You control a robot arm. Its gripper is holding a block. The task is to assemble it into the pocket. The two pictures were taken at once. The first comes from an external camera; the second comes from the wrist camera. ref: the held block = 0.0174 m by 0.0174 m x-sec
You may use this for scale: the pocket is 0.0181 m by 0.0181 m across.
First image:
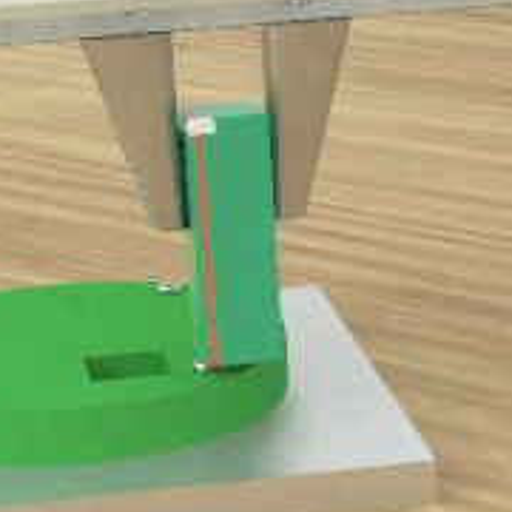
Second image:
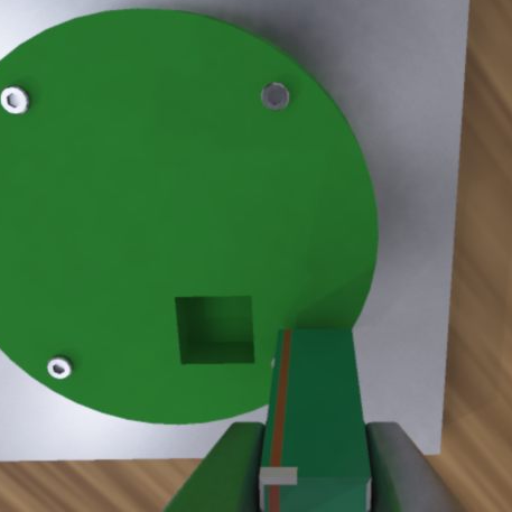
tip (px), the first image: x=239, y=355
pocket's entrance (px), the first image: x=128, y=365
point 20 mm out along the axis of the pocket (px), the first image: x=121, y=278
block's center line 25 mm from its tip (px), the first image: x=231, y=244
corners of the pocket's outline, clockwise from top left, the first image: x=83, y=357, x=163, y=349, x=173, y=373, x=90, y=381
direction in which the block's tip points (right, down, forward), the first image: [0.05, 0.97, 0.25]
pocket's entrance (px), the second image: x=215, y=330
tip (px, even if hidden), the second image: x=315, y=361
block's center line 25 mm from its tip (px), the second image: x=315, y=420
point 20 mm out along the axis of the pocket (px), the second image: x=202, y=375
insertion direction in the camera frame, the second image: [-0.01, -0.33, 0.94]
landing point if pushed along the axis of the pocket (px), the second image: x=315, y=356
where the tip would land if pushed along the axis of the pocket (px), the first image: x=239, y=364
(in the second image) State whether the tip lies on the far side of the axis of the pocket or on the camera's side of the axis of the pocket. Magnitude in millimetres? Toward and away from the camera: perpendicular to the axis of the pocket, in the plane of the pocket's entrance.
3.6 mm to the far side
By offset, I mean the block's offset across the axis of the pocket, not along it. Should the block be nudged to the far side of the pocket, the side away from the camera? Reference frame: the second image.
No
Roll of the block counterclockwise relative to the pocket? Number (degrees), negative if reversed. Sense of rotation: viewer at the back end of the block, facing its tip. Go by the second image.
-1
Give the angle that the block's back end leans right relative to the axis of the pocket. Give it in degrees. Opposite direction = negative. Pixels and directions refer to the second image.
-1
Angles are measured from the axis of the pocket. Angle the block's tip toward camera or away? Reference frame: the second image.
toward
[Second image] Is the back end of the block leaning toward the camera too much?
Yes
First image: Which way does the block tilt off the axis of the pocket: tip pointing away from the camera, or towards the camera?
towards
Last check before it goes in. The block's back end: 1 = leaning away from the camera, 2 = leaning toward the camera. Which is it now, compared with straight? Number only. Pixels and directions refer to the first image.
1
